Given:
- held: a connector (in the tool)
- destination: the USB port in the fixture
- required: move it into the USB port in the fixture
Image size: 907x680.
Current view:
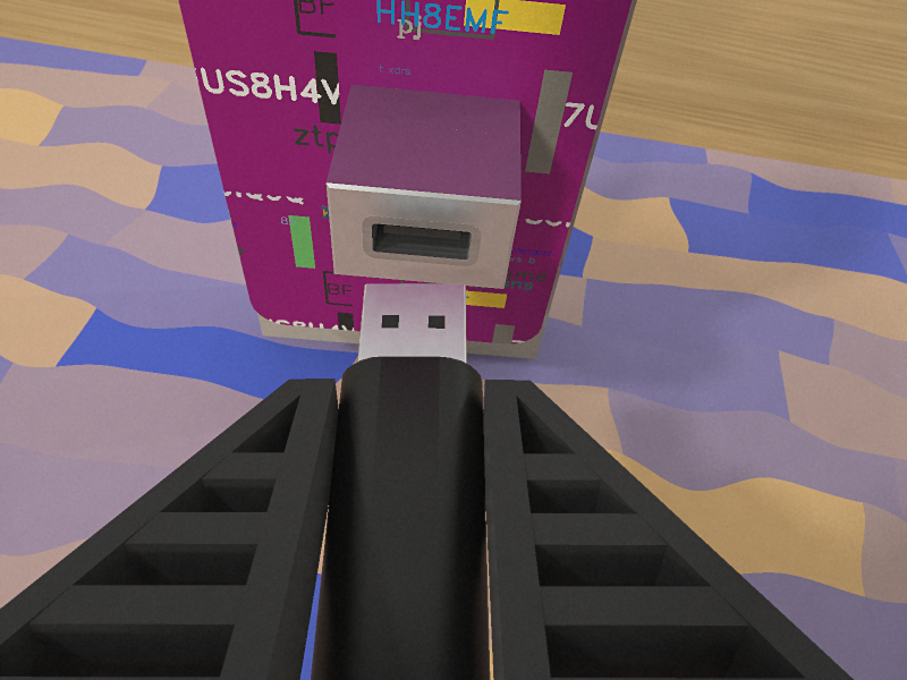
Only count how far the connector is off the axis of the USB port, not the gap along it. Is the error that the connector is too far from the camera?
Yes

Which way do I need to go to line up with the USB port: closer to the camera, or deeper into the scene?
Closer to the camera.

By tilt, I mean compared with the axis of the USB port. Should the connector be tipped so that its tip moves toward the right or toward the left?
Its tip should move toward the right.

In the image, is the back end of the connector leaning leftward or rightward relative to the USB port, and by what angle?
Rightward, 3.4°

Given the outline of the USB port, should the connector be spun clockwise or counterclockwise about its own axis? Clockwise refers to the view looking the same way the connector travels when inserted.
Clockwise

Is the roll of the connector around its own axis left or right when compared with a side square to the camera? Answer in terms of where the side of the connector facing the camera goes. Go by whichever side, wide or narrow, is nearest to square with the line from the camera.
Left

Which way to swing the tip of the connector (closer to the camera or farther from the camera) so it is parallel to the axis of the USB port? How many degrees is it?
3.8° farther

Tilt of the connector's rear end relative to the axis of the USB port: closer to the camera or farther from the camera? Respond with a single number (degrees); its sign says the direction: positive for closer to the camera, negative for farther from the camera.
-3.8
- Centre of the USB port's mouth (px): (421, 241)
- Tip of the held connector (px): (415, 294)
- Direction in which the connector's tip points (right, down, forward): [0.00, -0.83, 0.56]
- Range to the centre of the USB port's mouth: 8.9 cm
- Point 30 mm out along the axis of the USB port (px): (397, 452)
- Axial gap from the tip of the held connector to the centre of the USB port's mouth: 0.0074 m
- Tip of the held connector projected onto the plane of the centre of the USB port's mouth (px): (420, 251)
